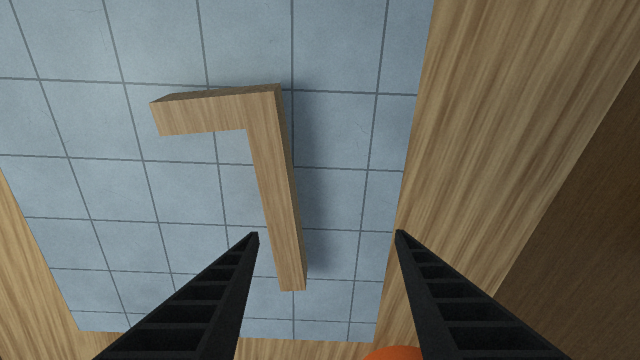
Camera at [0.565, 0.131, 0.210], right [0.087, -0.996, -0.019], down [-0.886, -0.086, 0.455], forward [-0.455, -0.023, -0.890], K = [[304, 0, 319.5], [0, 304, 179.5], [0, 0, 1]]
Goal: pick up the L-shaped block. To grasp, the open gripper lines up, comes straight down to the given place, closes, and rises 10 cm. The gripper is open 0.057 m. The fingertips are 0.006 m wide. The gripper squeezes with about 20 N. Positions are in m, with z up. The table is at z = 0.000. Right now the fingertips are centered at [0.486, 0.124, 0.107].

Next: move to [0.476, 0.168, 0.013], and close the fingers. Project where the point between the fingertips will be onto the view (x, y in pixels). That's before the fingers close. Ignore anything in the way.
[262, 160]

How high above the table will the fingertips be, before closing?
0.013 m

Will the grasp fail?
No
